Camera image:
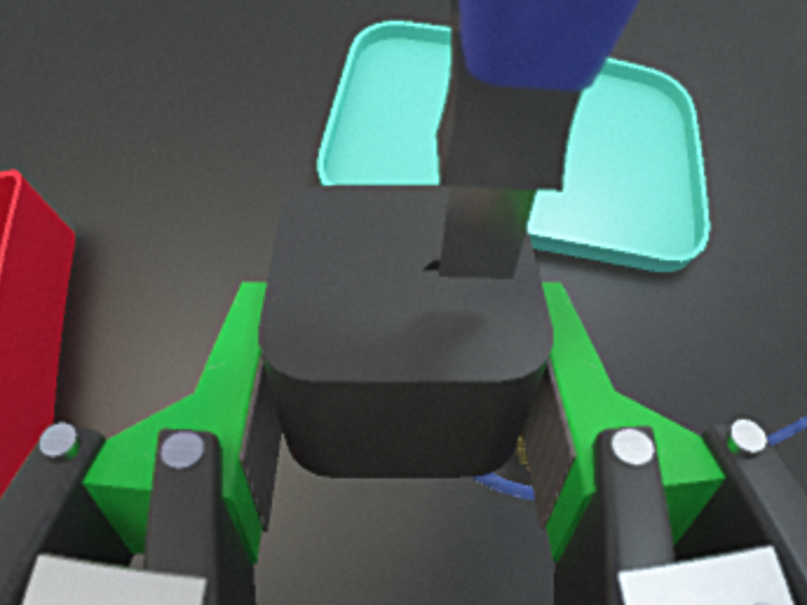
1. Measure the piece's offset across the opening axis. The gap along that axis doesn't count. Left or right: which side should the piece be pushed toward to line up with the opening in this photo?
left

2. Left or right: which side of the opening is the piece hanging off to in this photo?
right

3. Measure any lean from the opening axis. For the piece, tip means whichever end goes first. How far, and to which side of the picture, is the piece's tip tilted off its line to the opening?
2° to the left

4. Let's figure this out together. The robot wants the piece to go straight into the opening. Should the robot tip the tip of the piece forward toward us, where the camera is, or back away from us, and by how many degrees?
Forward toward us, 6 degrees.

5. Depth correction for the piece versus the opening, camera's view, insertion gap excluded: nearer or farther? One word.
farther

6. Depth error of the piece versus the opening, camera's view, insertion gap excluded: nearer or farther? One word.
nearer
